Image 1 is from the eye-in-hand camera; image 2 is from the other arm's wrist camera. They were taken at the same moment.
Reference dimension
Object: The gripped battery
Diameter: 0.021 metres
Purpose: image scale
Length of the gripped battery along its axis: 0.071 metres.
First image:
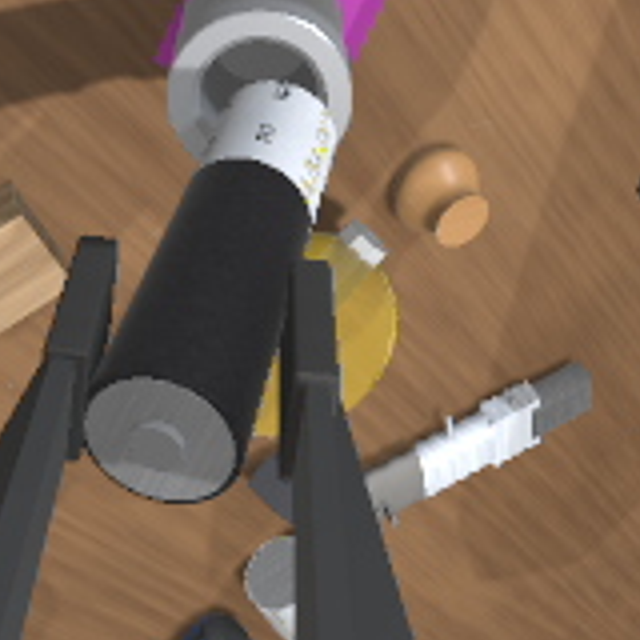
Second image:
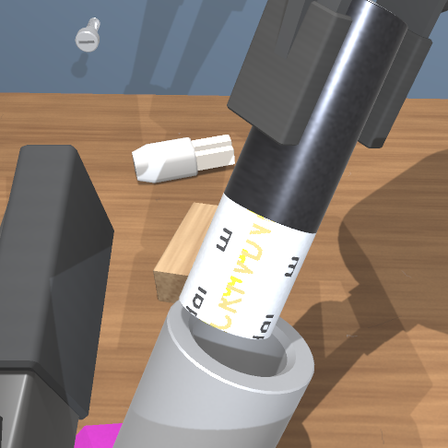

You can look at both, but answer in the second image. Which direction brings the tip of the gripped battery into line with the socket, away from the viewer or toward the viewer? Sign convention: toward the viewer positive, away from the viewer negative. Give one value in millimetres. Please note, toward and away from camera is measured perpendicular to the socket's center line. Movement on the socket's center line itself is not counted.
-1.2
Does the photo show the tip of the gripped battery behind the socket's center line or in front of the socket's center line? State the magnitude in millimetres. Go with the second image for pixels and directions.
in front, 1.2 mm
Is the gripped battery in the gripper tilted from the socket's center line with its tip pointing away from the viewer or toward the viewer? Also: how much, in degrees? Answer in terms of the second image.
toward, 13.8 degrees
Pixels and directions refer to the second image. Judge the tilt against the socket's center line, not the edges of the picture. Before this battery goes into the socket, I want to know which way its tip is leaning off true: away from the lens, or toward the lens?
Toward the lens
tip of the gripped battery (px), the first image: [278, 131]
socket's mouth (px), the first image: [258, 100]
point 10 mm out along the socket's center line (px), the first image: [258, 124]
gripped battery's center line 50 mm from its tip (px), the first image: [203, 326]
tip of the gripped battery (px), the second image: [224, 316]
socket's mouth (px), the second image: [243, 338]
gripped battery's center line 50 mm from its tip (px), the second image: [320, 98]
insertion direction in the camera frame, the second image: [-0.39, 0.84, 0.36]
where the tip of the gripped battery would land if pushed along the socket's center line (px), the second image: [218, 330]
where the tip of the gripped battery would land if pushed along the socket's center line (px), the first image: [278, 122]
